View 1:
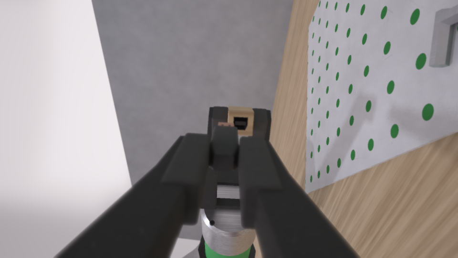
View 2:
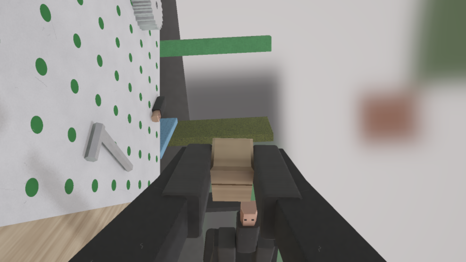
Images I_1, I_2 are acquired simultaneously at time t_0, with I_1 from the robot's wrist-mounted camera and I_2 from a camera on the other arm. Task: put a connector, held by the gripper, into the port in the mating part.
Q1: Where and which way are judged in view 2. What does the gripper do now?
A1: Tilt the connector's rear end 4° away from the camera, pivoting on its tip. Move the connector 8.5 mm left and 0.8 mm toward the camera. Then slide it straight in.
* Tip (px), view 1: [225, 129]
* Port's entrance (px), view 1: [240, 123]
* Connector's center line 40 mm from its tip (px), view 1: [223, 156]
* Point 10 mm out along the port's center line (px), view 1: [241, 126]
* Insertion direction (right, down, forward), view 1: [0.00, -0.20, 0.98]
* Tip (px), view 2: [249, 207]
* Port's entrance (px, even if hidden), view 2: [231, 186]
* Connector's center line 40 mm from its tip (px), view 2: [245, 242]
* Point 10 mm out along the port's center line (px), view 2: [231, 197]
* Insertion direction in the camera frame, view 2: [0.02, -0.66, -0.75]
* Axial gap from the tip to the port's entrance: 19.7 mm
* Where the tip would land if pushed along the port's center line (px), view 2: [252, 185]
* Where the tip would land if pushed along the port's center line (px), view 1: [226, 122]
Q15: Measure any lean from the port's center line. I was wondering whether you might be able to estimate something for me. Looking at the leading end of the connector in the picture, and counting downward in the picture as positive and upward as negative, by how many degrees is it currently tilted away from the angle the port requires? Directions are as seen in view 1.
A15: -4°
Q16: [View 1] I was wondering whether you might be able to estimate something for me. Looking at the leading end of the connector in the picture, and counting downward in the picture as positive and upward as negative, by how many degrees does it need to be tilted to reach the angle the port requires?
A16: +4°
